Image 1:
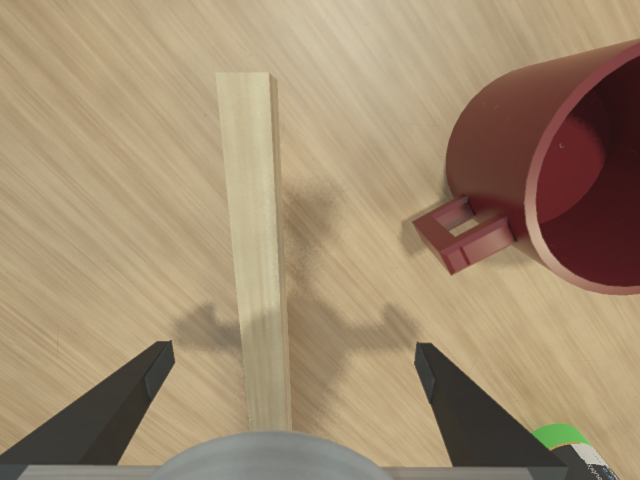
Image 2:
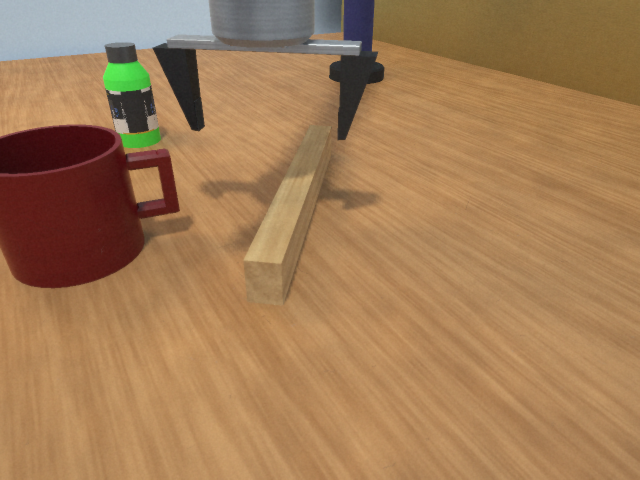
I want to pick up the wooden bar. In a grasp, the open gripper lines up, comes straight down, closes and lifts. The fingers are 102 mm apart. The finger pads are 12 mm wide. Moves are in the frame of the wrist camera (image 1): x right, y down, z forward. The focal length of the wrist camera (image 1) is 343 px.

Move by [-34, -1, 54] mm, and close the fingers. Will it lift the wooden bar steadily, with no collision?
Yes

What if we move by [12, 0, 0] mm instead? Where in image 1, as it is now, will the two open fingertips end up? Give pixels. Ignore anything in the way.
[203, 350] and [444, 352]

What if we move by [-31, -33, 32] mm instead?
[140, 267] and [337, 268]

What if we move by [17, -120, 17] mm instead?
[225, 84] and [441, 85]
